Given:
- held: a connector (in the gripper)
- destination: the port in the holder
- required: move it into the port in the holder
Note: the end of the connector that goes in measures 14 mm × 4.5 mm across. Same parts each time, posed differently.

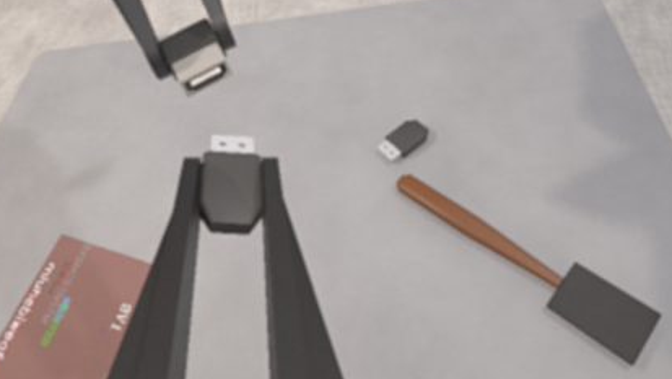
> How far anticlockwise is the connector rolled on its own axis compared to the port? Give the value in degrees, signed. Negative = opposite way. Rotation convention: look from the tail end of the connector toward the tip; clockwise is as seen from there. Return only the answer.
-23.7
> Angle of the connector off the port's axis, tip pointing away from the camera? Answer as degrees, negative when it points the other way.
10.7
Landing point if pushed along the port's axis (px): (213,101)
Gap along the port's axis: 19.9 mm

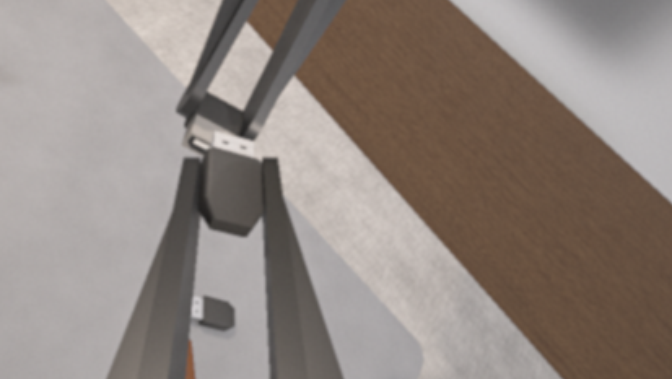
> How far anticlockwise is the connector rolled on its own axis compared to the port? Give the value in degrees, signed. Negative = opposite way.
9.0
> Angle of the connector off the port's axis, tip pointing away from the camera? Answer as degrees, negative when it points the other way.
1.7
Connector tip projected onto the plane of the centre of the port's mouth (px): (237,114)
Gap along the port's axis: 12.8 mm

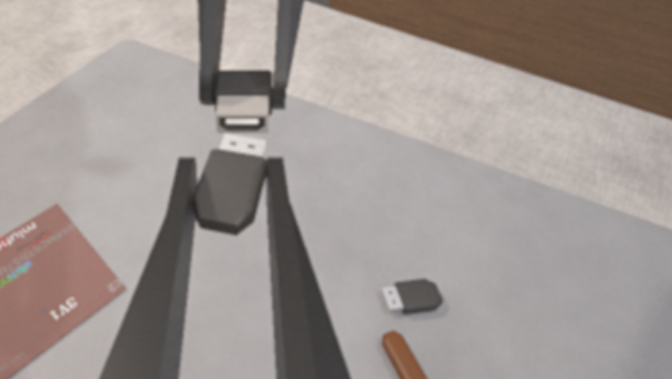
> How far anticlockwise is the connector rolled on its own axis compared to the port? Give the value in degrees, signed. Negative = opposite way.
-1.7
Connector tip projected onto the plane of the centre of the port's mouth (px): (246,127)
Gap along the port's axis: 6.8 mm
